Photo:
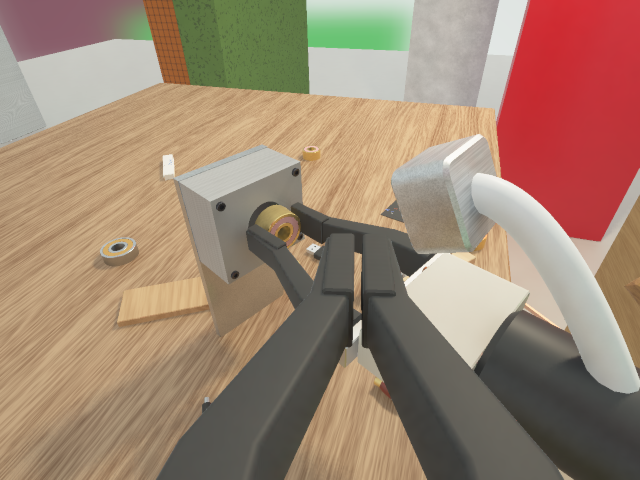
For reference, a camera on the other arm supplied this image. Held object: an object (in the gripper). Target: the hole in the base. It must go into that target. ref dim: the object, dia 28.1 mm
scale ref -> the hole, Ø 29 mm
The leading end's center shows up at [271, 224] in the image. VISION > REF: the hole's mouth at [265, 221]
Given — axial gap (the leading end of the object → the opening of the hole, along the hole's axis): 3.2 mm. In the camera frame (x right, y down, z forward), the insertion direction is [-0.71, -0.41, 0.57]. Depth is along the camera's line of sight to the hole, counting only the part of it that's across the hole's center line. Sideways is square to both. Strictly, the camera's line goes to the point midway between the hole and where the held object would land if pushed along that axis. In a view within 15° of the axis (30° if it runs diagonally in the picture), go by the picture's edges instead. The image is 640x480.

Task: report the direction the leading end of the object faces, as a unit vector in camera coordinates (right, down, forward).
[-0.65, -0.46, 0.60]

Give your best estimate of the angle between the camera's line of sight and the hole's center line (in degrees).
47

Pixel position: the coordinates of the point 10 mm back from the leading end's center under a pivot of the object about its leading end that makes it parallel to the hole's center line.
[281, 230]

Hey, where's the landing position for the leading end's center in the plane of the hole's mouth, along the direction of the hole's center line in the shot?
[268, 222]

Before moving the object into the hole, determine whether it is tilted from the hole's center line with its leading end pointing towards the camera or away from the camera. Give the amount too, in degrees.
2° away

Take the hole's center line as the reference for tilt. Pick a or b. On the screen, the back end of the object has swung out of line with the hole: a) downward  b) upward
a

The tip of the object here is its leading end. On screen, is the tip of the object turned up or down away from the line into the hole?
up

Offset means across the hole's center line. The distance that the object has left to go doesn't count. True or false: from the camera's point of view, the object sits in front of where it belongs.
False
